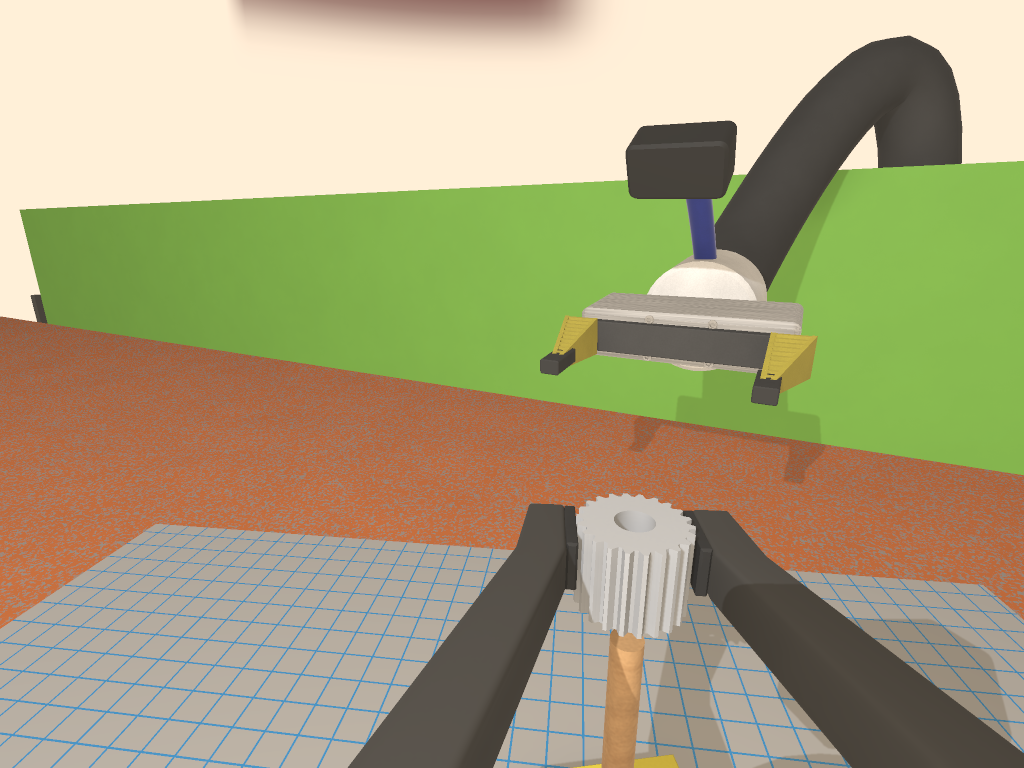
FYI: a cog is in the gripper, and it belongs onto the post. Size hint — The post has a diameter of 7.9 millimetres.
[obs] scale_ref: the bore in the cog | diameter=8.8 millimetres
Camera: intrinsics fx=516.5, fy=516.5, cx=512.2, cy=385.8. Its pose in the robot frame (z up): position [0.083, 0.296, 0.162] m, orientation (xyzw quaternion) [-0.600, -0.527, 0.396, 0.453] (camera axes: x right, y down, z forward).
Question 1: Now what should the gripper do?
It's lined up and straight, so slide it straight on.

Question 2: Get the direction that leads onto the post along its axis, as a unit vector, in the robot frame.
[0.00, 0.00, -1.00]

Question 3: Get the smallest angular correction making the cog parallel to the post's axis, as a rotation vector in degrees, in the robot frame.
[0, 0, 0]

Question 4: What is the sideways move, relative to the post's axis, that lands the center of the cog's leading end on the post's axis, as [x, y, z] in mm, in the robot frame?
[0.1, 0.4, 0.0]

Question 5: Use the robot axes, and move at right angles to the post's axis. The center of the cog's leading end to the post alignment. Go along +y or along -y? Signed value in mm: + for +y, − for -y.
0.4
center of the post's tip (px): [627, 639]
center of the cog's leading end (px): [628, 597]
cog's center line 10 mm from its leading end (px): [631, 558]
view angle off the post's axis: 49 degrees
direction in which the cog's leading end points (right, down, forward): [-0.01, 0.96, 0.28]

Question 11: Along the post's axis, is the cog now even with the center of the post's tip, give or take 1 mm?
no
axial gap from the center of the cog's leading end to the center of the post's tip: 11.2 mm
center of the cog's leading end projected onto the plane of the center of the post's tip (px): [625, 638]
